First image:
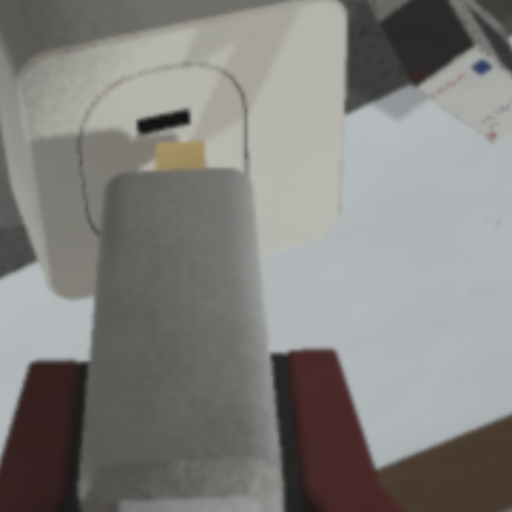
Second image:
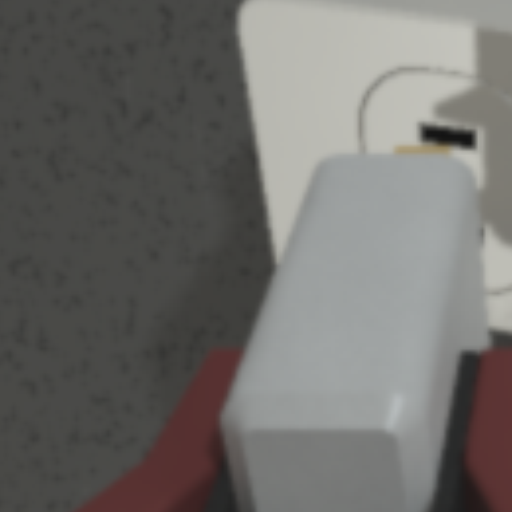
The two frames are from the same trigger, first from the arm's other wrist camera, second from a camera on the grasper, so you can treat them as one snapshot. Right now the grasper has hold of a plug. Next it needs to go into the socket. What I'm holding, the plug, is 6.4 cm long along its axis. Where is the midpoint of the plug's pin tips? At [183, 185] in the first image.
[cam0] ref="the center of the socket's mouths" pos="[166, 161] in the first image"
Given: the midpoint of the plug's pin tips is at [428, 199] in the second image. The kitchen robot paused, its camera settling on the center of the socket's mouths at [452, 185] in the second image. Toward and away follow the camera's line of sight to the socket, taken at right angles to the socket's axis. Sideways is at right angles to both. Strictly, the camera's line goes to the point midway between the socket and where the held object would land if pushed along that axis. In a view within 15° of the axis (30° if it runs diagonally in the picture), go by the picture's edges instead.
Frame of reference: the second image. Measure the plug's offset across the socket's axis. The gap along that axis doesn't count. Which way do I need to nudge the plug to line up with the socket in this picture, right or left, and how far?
Right, 0.8 mm
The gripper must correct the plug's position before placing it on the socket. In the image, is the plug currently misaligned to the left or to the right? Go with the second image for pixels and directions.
To the left
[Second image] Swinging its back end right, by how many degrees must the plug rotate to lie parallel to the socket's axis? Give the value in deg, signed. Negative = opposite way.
-14
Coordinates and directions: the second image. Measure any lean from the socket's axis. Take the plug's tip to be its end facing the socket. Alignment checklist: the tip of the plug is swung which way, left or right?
left
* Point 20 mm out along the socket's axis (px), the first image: [215, 247]
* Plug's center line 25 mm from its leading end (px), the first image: [184, 308]
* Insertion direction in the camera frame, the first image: [-0.31, -0.54, 0.78]
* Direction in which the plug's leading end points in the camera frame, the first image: [0.00, -0.57, 0.82]
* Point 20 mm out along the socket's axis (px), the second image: [378, 263]
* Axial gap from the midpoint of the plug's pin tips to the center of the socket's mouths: 5.3 mm
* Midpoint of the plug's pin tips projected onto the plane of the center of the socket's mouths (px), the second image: [447, 180]
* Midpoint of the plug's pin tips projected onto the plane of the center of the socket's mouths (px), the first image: [170, 164]
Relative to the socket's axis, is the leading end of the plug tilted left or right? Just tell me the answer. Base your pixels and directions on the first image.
Right
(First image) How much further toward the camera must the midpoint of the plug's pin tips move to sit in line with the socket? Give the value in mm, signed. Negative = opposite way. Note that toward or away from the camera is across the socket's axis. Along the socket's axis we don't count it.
0.8
